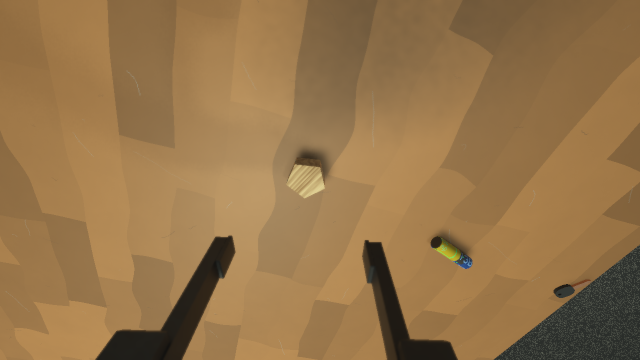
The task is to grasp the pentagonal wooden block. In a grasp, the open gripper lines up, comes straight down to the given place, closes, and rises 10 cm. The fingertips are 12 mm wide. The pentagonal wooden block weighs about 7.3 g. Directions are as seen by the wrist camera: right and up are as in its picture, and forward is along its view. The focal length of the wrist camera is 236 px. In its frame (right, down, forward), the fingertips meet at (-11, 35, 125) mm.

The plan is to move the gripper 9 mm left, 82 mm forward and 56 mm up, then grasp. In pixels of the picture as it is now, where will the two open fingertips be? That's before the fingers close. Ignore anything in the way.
(258, 154) and (336, 157)

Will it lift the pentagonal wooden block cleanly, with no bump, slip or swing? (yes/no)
no

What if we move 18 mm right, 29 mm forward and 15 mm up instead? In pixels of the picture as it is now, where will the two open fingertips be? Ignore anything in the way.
(277, 208) and (382, 212)

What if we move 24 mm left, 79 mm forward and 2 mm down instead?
(240, 221) and (318, 224)

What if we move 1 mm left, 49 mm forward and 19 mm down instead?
(257, 251) and (350, 254)

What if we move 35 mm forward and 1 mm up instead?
(253, 228) and (353, 232)
